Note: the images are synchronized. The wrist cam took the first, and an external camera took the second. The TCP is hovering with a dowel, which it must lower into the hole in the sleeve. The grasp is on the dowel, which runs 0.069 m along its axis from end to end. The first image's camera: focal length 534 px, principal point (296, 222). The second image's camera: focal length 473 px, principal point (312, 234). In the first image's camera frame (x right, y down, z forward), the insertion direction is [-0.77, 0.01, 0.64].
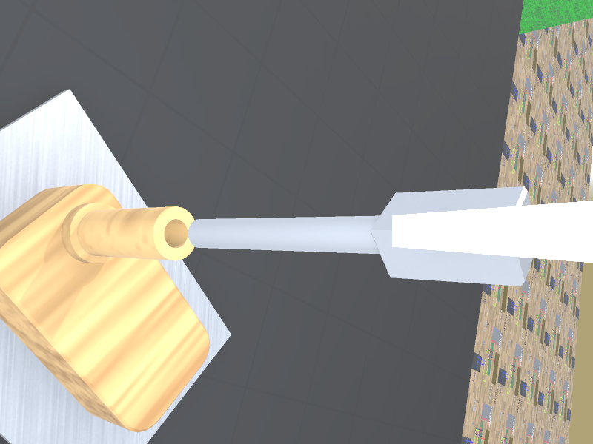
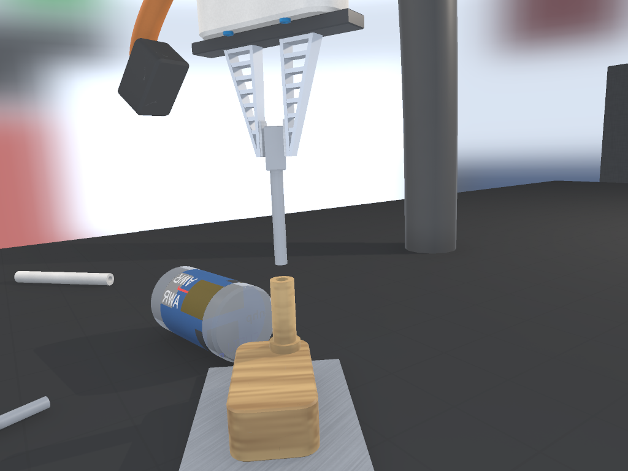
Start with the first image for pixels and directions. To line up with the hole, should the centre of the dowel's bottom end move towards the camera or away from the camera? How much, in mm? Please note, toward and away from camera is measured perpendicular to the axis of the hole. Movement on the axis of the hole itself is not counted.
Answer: 0.1 mm away
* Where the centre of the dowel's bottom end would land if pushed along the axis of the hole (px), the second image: (281, 279)
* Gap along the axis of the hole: 8.3 mm
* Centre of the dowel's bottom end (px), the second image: (281, 263)
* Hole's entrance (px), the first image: (176, 233)
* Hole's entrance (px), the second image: (281, 279)
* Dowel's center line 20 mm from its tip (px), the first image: (265, 233)
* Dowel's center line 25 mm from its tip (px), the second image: (278, 215)
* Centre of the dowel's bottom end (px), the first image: (199, 233)
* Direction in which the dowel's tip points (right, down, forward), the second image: [0.04, 0.98, 0.17]
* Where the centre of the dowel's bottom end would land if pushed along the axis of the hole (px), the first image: (175, 233)

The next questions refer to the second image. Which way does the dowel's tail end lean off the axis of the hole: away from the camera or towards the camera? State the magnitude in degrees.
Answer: 0°

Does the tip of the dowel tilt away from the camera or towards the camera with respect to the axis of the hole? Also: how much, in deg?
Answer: 0°

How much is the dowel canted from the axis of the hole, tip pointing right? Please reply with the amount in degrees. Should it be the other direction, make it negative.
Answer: 0
